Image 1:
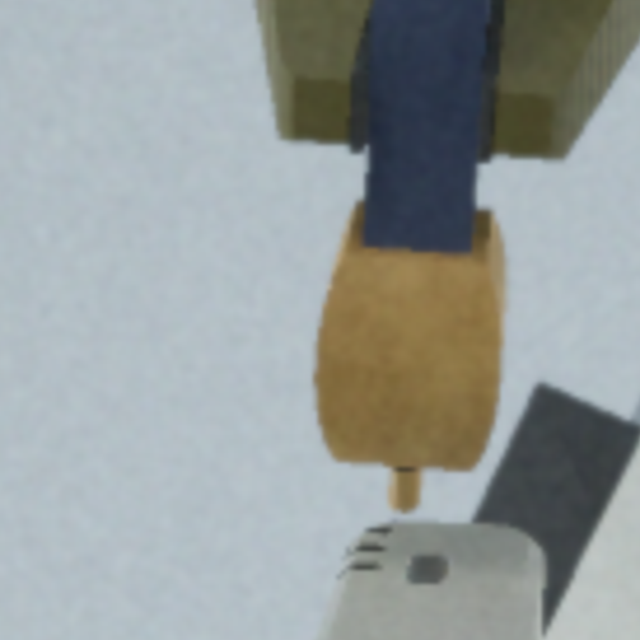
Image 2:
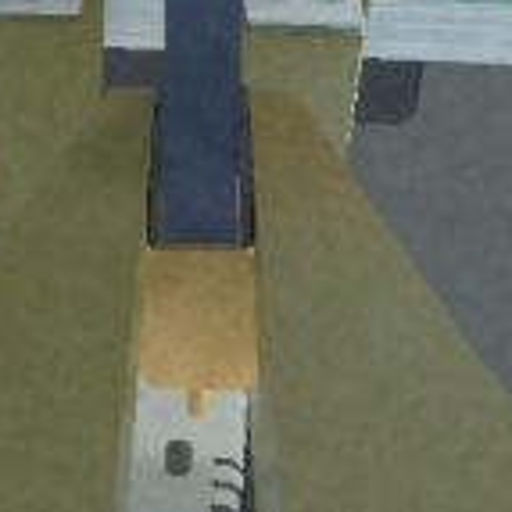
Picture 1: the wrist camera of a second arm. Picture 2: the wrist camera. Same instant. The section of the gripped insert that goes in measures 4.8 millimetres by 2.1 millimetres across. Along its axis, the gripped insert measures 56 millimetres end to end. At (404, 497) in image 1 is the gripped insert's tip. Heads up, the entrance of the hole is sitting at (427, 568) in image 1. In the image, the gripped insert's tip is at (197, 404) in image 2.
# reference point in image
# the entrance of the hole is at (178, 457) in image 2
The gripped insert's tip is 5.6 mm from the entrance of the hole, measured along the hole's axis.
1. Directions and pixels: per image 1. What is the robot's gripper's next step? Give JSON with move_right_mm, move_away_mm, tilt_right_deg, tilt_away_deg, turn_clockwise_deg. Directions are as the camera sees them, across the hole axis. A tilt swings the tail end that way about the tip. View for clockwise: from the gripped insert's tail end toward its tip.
{"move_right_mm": 1.6, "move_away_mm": 0.9, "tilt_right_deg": -3, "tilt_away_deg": 6, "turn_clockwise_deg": 3}
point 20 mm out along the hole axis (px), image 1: (428, 282)
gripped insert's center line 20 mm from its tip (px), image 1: (421, 209)
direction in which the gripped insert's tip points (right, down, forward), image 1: [-0.06, 0.85, 0.52]
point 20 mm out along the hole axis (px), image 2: (192, 281)
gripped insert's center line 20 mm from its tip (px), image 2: (200, 212)
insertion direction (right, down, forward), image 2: [-0.06, 0.91, 0.42]
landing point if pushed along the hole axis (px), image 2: (193, 451)
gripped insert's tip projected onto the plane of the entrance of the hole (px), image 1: (405, 573)

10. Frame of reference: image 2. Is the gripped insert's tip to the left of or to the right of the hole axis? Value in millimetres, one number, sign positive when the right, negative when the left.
1.5
